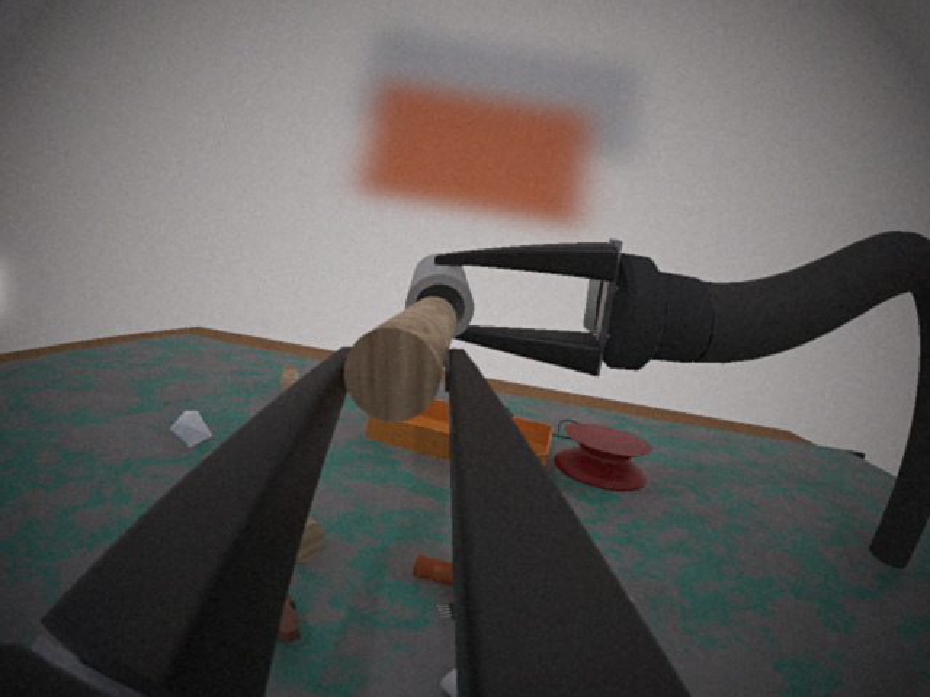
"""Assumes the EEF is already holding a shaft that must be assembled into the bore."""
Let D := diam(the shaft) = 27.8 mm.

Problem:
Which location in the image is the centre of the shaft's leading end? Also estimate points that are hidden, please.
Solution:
(432, 320)
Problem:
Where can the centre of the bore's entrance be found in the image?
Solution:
(439, 308)
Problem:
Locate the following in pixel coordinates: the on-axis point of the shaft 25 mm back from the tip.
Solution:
(428, 326)
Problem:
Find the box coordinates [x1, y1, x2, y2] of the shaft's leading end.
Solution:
[409, 296, 456, 343]
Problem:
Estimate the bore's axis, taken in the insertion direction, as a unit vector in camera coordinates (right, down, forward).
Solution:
[-0.05, -0.43, 0.90]
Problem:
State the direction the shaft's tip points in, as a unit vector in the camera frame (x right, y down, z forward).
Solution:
[0.03, -0.25, 0.97]
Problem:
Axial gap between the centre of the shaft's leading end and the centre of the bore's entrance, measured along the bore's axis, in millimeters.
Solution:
Can't tell exactly at this size: probably 5 to 30 mm. A closer look would help.
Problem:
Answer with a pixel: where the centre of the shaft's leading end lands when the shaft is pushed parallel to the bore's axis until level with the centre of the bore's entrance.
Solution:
(433, 315)
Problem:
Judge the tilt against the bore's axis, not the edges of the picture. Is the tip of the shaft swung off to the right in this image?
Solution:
Yes.
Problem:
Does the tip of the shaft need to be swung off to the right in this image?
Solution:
No.
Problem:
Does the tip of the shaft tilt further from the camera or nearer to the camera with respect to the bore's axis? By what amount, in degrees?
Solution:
11 deg further
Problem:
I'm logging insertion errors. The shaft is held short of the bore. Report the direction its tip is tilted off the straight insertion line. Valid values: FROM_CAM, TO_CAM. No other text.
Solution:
FROM_CAM
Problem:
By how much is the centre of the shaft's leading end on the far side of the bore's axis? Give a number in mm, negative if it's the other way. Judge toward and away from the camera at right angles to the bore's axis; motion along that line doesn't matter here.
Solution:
4.7
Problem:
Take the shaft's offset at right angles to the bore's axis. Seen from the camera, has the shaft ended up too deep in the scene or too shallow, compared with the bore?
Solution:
Too deep
